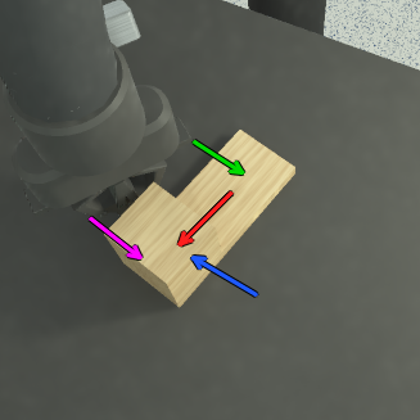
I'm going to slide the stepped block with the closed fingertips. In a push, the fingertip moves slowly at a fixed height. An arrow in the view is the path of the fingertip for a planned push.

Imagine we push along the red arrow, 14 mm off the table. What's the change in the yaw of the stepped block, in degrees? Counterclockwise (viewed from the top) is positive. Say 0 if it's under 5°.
0
